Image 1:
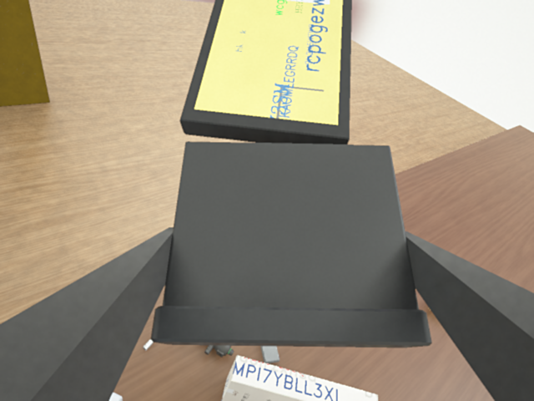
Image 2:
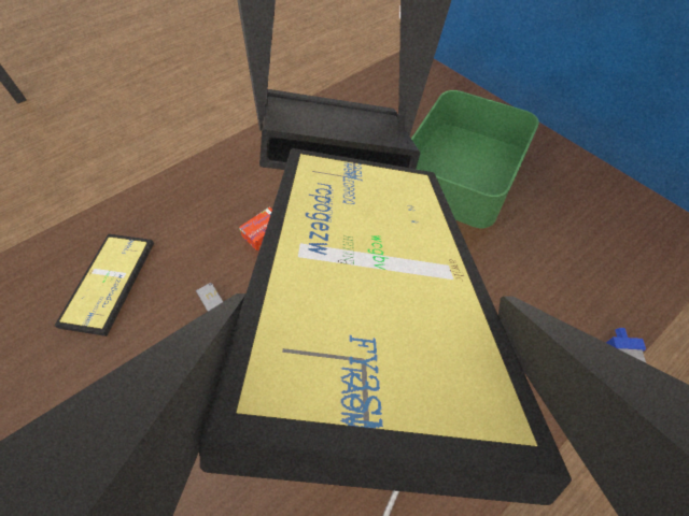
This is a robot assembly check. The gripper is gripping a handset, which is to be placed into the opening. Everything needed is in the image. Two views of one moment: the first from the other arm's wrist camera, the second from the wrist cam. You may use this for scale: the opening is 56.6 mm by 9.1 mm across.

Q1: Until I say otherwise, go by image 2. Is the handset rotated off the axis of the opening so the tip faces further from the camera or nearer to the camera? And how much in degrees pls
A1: 3° further
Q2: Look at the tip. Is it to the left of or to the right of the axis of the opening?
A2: Right
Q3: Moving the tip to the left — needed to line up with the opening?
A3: Yes
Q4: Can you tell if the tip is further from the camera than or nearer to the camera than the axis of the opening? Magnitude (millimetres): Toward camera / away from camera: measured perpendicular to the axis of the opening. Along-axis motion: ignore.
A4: 4 mm further
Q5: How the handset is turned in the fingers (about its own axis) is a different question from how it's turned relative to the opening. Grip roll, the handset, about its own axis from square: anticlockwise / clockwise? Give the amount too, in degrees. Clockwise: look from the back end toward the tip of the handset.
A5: 9° clockwise
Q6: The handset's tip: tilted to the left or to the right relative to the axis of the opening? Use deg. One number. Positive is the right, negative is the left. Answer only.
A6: 6
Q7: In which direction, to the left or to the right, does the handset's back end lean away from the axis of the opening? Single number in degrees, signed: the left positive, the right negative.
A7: 6
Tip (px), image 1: (263, 136)
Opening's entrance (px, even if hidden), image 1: (286, 157)
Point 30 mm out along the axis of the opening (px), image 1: (285, 86)
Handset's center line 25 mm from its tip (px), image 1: (272, 81)
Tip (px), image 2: (362, 170)
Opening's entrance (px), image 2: (341, 158)
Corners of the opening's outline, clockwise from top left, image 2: (269, 138), (412, 157), (406, 177), (267, 160)
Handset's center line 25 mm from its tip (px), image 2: (364, 198)
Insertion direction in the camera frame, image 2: [-0.11, -0.57, 0.82]
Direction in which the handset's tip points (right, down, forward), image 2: [0.00, -0.55, 0.83]
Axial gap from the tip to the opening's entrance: 8 mm
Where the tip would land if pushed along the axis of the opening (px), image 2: (359, 162)
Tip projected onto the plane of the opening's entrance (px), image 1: (263, 157)
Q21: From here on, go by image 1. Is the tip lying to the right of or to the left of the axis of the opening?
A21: Left
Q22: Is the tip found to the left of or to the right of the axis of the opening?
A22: Left
